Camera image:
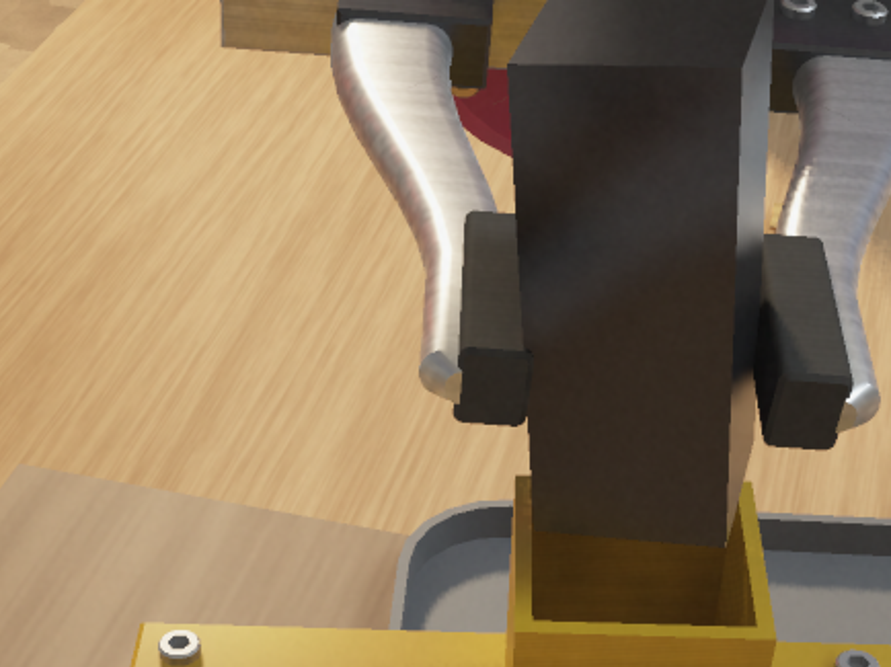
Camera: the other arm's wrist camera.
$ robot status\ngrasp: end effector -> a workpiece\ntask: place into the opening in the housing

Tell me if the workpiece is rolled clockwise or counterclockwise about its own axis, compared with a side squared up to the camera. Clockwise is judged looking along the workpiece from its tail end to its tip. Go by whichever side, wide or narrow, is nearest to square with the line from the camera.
Clockwise
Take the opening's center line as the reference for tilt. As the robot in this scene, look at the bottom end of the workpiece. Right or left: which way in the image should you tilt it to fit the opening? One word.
left
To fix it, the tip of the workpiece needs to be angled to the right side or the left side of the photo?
It needs to be angled to the left side.
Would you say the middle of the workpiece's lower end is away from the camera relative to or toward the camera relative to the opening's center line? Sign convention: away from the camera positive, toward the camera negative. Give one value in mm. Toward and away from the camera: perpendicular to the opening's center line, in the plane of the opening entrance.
3.4
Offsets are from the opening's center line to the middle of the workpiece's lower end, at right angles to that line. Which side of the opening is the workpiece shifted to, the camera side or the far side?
The far side, 3.4 mm.
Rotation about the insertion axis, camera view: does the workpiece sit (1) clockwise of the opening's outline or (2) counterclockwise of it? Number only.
1
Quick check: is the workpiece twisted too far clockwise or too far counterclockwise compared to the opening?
clockwise
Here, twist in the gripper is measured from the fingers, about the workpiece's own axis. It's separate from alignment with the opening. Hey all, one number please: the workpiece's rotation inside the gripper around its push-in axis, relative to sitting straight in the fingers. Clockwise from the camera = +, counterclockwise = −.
14°
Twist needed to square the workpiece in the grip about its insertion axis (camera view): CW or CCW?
CCW
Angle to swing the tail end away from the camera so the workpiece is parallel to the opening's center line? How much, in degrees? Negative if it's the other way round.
-2
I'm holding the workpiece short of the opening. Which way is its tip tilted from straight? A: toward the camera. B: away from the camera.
A
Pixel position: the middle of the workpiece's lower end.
(646, 485)
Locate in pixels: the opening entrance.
(638, 552)
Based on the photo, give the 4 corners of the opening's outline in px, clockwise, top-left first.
(531, 485), (737, 490), (757, 627), (532, 620)
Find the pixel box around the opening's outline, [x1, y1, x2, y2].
[531, 485, 757, 627]
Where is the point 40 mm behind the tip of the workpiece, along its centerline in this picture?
(644, 60)
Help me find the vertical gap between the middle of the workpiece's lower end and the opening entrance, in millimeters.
5.4 mm
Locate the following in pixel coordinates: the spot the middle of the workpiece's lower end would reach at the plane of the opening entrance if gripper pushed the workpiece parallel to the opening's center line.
(640, 530)
